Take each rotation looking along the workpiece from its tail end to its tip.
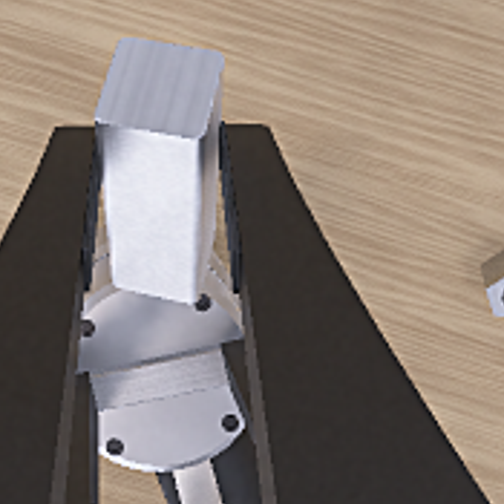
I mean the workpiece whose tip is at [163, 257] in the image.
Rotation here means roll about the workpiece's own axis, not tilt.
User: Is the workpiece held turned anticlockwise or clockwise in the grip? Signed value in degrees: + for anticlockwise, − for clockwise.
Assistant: -13

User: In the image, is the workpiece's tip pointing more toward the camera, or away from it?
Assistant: away
